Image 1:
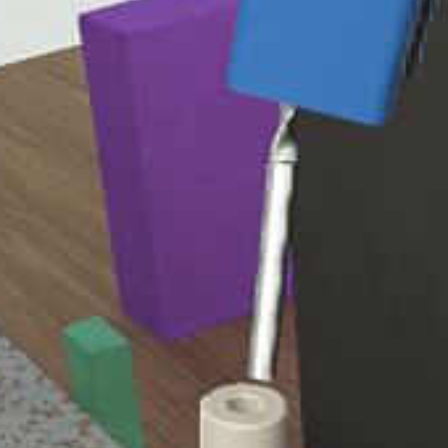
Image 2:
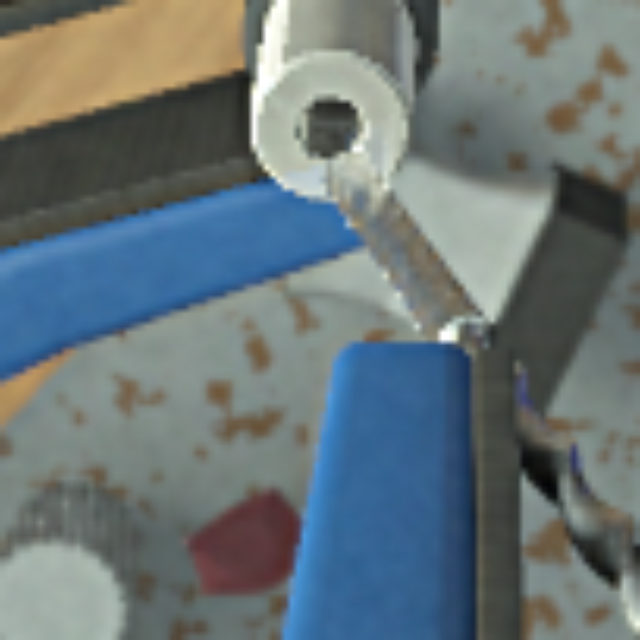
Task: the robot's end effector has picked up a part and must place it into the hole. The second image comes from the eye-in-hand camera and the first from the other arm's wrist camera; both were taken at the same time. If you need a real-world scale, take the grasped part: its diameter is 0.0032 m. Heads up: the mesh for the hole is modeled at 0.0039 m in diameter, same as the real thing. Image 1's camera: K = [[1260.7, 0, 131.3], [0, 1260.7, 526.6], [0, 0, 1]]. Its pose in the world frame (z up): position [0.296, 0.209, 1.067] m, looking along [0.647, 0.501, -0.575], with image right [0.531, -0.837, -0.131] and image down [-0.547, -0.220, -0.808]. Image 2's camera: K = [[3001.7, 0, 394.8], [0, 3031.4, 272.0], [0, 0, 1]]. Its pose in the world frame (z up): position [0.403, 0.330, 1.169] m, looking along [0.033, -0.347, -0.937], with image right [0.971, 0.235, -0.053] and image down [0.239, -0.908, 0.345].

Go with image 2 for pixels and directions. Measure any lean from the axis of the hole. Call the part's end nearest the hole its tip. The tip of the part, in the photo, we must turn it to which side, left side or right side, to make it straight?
right
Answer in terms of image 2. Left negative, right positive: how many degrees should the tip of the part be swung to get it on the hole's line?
17.8°
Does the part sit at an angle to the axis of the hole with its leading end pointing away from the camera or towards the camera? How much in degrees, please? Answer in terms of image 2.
Away, 2.1°
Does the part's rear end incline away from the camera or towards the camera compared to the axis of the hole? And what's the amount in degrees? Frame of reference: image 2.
Towards, 2.1°
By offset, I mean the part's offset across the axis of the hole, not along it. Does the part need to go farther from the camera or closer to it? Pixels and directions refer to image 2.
Closer to the camera, by 2 mm.
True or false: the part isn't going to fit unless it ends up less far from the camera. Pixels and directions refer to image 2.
True
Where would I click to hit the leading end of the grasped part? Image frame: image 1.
(261, 378)
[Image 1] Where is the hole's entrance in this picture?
(244, 403)
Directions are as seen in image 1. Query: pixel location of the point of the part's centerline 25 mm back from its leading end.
(284, 148)
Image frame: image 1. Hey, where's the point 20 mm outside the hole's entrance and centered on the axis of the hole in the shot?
(249, 237)
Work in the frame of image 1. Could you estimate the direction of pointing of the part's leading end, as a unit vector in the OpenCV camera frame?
[-0.07, 0.95, 0.31]
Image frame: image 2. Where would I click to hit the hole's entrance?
(331, 129)
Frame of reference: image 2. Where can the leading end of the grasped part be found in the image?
(347, 174)
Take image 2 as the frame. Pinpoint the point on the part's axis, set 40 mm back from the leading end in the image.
(572, 489)
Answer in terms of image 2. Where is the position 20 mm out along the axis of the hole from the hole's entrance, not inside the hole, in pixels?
(318, 273)
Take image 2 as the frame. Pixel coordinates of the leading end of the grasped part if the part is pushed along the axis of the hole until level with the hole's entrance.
(348, 154)
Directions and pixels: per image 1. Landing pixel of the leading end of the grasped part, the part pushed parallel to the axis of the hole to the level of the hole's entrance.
(260, 401)
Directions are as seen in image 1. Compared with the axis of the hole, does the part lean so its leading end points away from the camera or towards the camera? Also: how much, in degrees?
Towards, 17.6°
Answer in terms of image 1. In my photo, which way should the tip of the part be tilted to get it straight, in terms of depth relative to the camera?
Away from the camera
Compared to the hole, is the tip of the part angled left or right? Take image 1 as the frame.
Left.
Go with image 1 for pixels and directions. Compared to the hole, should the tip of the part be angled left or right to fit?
Right.
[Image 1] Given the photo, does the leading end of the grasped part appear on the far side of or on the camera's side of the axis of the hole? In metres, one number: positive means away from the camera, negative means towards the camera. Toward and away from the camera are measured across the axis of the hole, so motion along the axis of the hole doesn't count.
0.001
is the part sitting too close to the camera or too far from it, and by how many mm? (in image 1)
too far from the camera, 1 mm
